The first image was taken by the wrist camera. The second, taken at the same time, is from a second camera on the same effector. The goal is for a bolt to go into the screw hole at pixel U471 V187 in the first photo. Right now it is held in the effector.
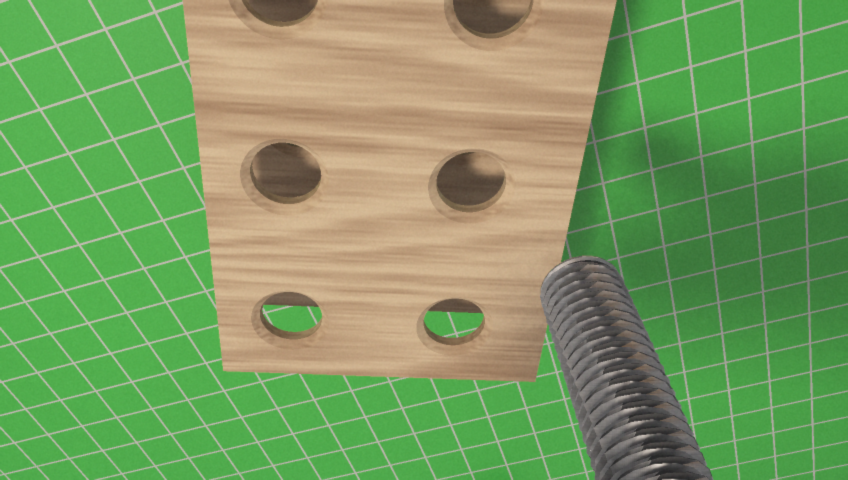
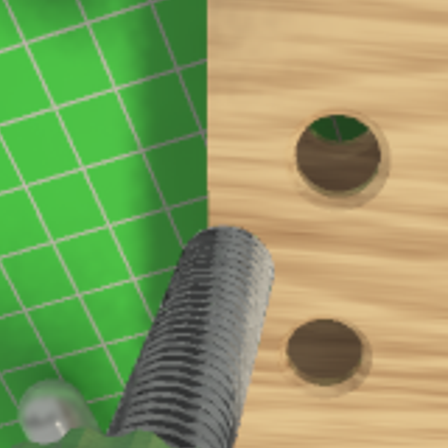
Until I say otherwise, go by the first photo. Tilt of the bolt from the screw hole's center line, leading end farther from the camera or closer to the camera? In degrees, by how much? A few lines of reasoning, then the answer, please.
If it were straight, the bolt would be seen about 40° from end-on
It's seen about 41° from end-on
Its rear end leans 41 - 40 = 1° farther from the camera, so its leading end points closer to the camera
Final answer: 1 degree closer
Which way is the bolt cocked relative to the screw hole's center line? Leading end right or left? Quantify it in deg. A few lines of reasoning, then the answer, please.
Leading end at (579,286)
30 mm back along its center line: (624,404)
If it were straight, that would be at (616,403)
The difference has a component of 8.0 px right
At about 6.44 px/mm, that's 8.0 / 6.44 = 1.2 mm
Its rear end leans asin(1.2 / 30) = 2° that way, so its leading end points left
Final answer: 2 degrees left
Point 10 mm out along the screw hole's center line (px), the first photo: (475,209)
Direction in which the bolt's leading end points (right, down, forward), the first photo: [-0.06, -0.57, 0.82]
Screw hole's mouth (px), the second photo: (337,160)
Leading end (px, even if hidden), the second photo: (228,267)
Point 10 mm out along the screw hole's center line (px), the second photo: (336,180)
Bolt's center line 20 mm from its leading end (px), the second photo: (209,325)
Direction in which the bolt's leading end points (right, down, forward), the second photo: [0.04, -0.56, 0.82]
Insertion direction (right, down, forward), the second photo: [0.00, -0.57, 0.82]
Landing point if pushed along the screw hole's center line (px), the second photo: (248,173)
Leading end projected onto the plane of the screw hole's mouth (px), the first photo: (545,176)
